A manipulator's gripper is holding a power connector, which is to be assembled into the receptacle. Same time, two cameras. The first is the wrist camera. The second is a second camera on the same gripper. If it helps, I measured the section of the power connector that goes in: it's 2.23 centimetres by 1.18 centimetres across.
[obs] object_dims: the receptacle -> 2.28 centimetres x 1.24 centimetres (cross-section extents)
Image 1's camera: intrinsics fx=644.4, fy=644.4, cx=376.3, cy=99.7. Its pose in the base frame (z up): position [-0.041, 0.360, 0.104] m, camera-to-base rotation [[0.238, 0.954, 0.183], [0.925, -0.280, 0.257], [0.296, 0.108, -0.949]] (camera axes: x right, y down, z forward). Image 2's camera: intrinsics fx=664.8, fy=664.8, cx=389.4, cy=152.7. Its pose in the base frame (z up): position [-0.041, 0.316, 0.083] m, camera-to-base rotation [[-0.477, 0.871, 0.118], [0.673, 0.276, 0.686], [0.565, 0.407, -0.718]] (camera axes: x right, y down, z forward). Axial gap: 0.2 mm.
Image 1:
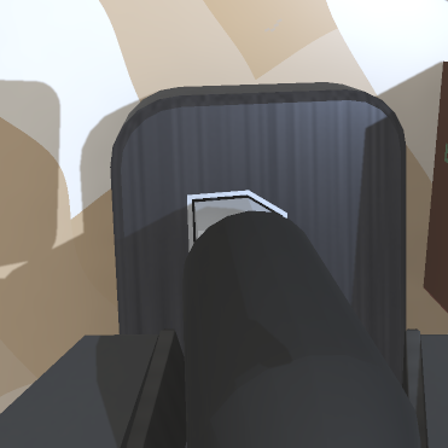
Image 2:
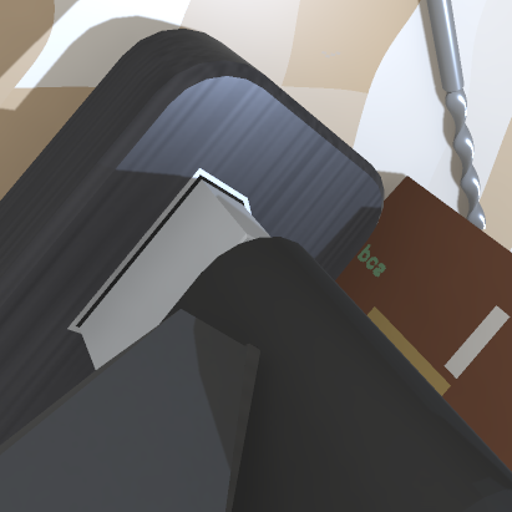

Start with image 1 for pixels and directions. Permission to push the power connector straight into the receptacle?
Yes. It's lined up and straight, so guide it straight in.
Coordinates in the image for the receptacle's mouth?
(240, 274)
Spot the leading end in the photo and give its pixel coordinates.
(241, 275)
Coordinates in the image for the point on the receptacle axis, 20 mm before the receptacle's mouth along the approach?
(257, 340)
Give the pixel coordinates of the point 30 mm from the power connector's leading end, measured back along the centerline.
(271, 389)
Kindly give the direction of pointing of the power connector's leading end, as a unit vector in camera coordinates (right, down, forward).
[-0.30, -0.11, 0.95]
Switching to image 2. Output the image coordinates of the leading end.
(178, 269)
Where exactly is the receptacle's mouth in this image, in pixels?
(177, 268)
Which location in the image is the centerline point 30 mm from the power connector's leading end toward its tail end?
(287, 443)
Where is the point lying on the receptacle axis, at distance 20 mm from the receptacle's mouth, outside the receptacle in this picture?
(243, 371)
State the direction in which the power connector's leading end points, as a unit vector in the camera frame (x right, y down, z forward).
[-0.57, -0.41, 0.72]
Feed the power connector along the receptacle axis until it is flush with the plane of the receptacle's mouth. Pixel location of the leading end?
(177, 269)
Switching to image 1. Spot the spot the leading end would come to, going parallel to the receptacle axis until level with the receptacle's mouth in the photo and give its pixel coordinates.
(241, 275)
